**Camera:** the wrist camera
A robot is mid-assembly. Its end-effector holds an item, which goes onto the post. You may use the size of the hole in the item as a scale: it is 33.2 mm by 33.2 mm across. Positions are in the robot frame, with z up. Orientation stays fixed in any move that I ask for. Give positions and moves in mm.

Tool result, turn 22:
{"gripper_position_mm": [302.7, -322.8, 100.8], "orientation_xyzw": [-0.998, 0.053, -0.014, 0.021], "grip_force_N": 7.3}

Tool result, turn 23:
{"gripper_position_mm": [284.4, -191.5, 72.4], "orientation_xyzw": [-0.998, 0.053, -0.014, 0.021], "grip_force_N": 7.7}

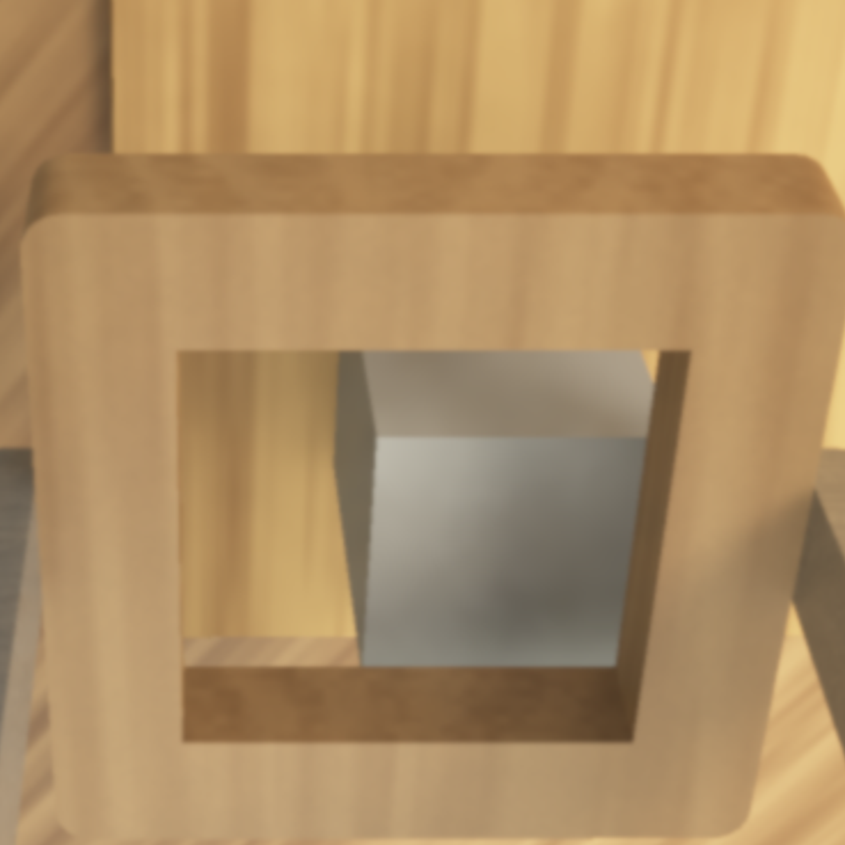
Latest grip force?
7.7 N
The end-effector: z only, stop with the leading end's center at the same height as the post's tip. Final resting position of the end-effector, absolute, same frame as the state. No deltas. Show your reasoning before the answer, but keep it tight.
Now at [284.4, -191.5, 72.4]
Move by [0.0, 0.0, -7.0]
x: 284.4 + 0.0 = 284.4
y: -191.5 + 0.0 = -191.5
z: 72.4 - 7.0 = 65.4
Answer: [284.4, -191.5, 65.4]
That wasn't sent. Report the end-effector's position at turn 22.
[302.7, -322.8, 100.8]
